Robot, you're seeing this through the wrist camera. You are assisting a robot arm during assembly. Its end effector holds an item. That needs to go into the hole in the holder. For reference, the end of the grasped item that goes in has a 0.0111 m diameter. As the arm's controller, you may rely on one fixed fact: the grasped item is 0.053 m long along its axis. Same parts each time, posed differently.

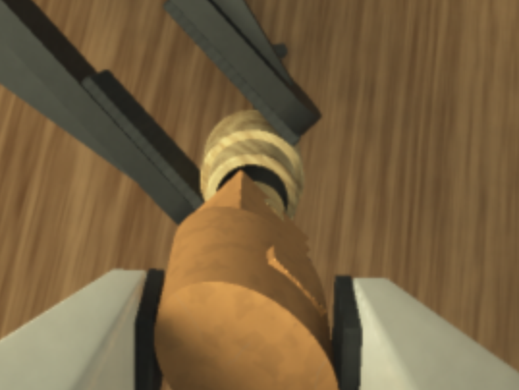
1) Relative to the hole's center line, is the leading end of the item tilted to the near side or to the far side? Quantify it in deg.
0 degrees

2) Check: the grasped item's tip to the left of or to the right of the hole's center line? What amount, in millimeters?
0 mm

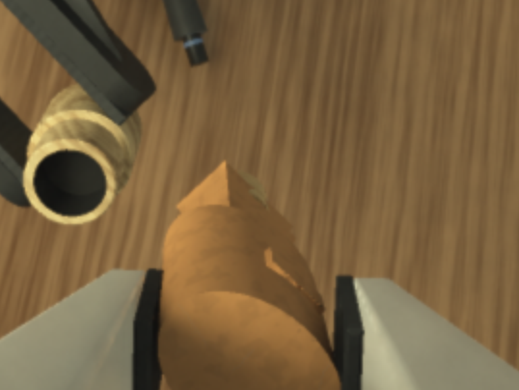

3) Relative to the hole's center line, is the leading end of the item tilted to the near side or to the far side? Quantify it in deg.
far side, 5 degrees

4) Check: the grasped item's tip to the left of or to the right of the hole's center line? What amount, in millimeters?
right, 27 mm

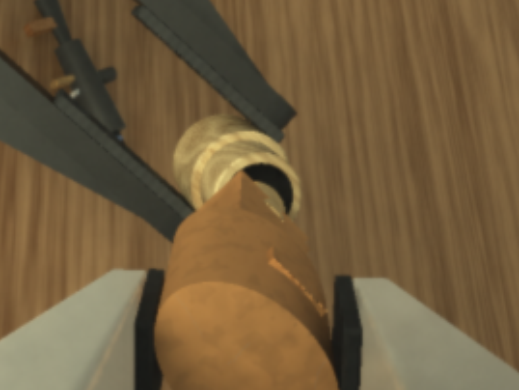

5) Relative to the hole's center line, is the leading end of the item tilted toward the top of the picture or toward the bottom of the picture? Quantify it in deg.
up, 2 degrees

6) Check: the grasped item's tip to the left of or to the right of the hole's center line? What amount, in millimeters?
left, 2 mm

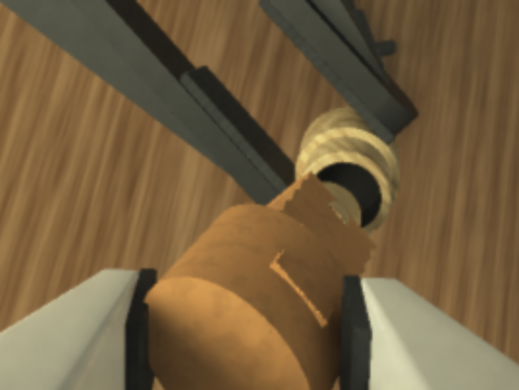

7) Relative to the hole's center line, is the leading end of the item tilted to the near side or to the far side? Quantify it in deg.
near side, 2 degrees

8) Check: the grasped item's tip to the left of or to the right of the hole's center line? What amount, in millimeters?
left, 2 mm

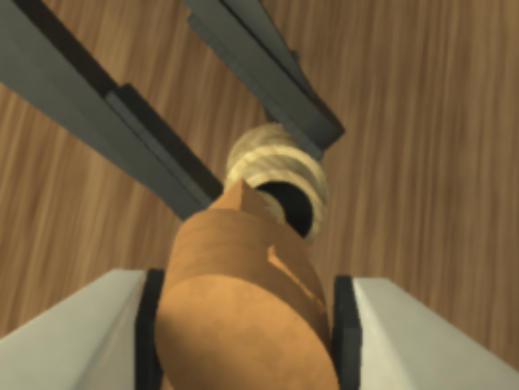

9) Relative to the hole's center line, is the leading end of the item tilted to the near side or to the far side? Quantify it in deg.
far side, 2 degrees

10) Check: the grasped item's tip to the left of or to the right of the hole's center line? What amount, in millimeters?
left, 4 mm

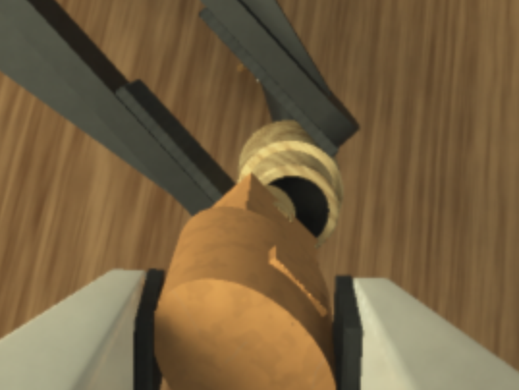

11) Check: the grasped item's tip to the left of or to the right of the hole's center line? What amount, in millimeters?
left, 5 mm

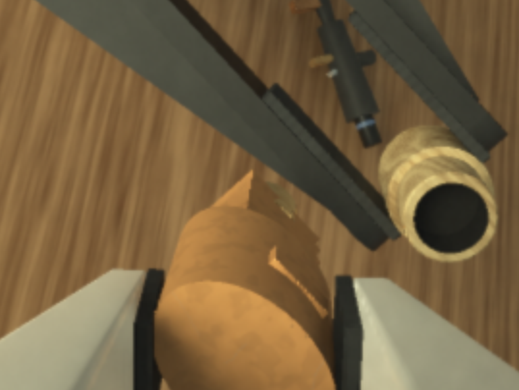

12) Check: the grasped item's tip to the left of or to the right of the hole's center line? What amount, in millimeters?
left, 30 mm

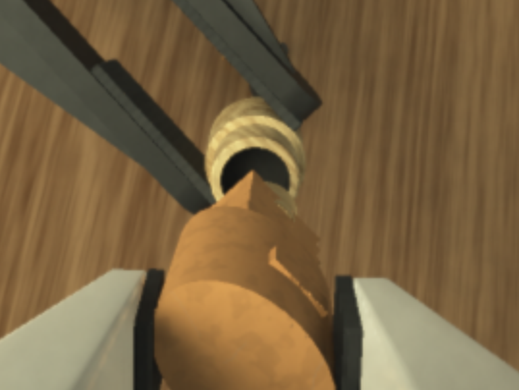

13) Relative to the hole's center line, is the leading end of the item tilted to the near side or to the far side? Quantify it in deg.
near side, 1 degree

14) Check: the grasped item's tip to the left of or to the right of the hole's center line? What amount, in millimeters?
right, 2 mm
